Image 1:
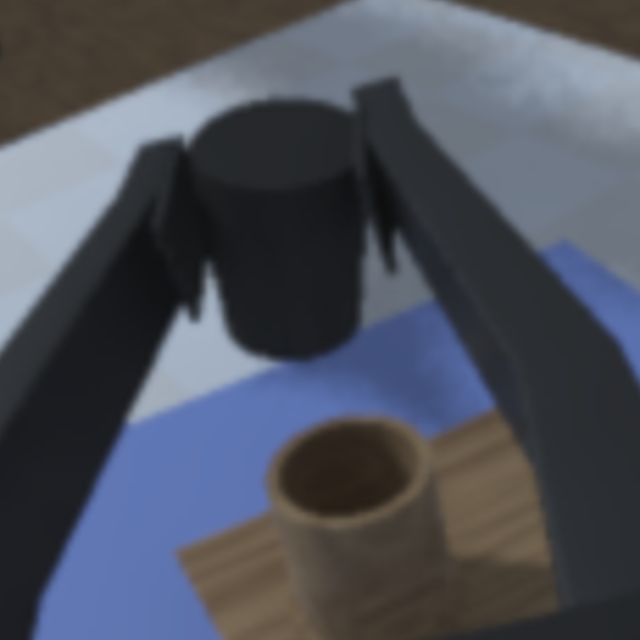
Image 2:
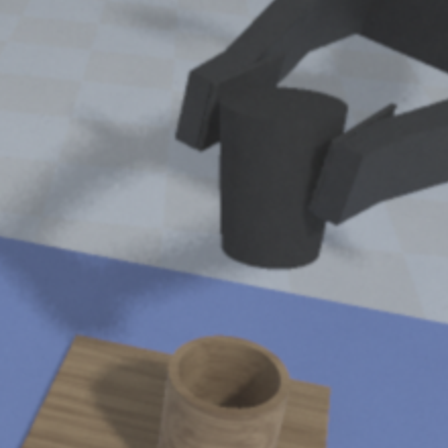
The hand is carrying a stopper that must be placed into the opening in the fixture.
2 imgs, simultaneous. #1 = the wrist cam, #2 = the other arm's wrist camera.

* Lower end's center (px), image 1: (292, 318)
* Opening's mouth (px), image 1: (348, 468)
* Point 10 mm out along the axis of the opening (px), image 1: (338, 426)
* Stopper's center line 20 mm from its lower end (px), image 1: (284, 217)
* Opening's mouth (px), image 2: (229, 373)
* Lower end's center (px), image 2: (270, 248)
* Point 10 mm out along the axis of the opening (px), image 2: (235, 342)
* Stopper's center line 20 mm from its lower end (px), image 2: (278, 165)
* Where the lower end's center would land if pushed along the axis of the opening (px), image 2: (246, 371)
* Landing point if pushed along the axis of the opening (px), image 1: (332, 482)
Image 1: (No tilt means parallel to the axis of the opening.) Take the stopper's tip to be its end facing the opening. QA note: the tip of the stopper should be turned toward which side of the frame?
Right
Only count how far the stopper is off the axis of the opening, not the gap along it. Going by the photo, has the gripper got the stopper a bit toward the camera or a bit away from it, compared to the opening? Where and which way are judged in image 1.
A bit toward the camera, 2.9 mm.
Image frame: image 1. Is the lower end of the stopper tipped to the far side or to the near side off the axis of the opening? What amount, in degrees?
5° to the far side
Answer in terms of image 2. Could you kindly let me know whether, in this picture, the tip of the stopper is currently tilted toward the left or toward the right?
The tip is tilted toward the right.
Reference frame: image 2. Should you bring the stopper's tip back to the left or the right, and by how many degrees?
The left, 5°
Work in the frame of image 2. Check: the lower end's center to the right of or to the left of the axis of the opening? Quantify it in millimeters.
4.0 mm right
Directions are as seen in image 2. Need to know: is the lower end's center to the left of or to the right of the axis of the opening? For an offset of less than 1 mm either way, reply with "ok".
Right
